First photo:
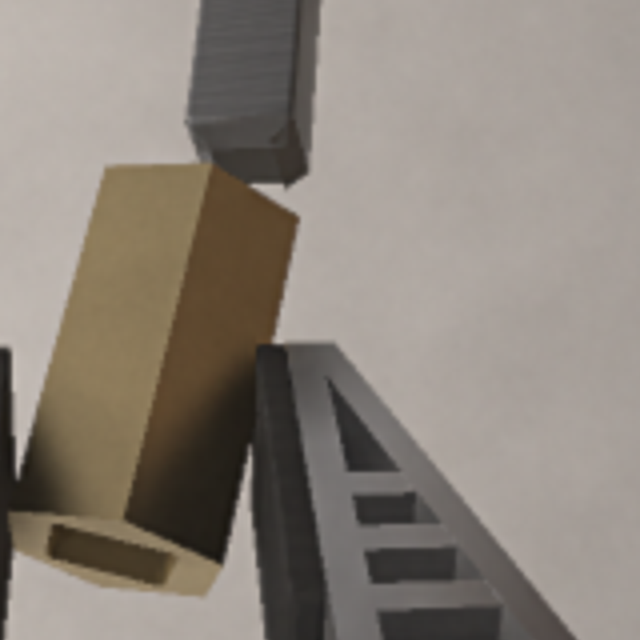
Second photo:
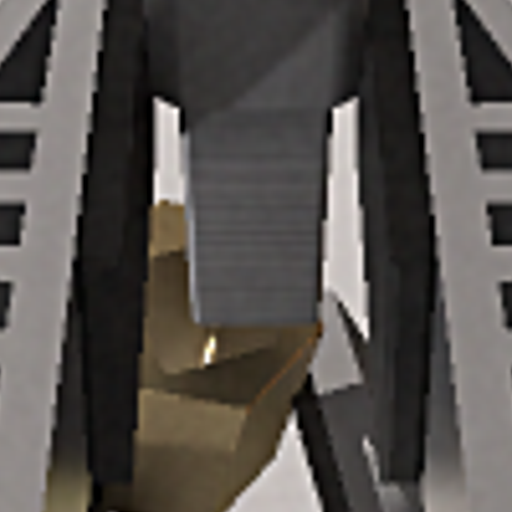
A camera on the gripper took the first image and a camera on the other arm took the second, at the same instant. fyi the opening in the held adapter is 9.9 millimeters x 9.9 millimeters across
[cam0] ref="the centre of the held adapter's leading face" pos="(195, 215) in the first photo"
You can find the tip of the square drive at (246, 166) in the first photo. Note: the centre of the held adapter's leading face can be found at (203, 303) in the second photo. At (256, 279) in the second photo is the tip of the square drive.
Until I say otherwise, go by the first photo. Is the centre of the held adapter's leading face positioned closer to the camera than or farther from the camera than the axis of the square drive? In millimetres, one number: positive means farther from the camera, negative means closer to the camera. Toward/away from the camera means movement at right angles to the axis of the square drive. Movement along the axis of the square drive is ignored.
1.2
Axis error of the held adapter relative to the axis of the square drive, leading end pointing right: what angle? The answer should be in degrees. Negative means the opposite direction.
6
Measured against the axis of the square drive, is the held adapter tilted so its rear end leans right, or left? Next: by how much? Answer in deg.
6 degrees left
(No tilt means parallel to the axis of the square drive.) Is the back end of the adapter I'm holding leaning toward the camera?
No.
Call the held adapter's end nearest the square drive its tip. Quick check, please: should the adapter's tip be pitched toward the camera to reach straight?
No
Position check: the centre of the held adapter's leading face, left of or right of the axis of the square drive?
left
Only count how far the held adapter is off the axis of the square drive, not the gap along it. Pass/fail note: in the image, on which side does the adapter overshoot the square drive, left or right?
Left
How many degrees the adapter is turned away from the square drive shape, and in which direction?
21° clockwise
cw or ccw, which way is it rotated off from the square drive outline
cw
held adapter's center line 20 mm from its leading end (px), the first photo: (142, 428)
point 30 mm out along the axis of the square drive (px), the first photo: (212, 488)
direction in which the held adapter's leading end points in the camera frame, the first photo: [0.23, -0.84, 0.50]
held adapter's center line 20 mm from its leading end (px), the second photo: (180, 395)
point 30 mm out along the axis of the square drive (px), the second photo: (256, 426)
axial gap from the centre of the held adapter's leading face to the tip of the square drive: 4.7 mm
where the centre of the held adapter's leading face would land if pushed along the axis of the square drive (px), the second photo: (202, 277)
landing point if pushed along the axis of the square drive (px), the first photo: (200, 169)
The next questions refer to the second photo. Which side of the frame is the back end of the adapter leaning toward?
Left
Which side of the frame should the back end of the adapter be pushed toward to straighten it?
Right
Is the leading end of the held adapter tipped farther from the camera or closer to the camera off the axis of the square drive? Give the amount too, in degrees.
2 degrees closer
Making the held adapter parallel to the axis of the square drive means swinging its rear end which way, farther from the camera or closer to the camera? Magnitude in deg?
2 degrees closer
